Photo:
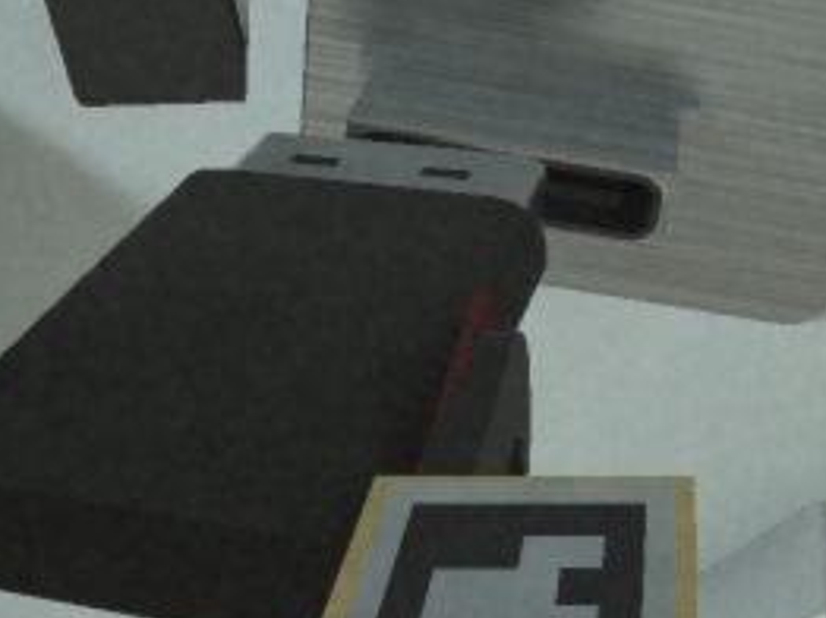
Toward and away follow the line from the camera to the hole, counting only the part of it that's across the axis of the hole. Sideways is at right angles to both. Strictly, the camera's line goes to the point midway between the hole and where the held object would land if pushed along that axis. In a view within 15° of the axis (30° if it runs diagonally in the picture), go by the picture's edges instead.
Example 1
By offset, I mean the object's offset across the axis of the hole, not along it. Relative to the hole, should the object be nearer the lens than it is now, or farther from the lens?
Farther

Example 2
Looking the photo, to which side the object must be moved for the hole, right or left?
Right

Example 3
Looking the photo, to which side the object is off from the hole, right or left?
Left

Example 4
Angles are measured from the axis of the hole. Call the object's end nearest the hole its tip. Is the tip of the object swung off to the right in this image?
Yes.

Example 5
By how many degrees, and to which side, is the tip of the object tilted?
9° to the right

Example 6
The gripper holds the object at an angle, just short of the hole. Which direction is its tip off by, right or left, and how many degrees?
Right, 9 degrees

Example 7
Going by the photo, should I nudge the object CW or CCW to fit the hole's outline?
Nudge it 12° CW.

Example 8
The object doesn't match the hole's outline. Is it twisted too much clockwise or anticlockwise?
anticlockwise

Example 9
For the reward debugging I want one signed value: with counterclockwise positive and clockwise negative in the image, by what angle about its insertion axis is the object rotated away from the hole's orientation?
12°
